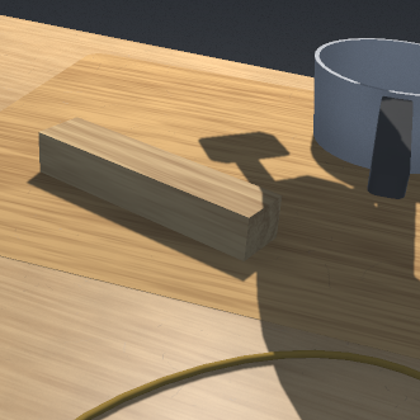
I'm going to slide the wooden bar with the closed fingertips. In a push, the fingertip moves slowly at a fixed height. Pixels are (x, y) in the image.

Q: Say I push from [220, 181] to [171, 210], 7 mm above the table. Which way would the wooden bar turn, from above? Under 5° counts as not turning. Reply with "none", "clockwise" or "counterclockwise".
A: clockwise
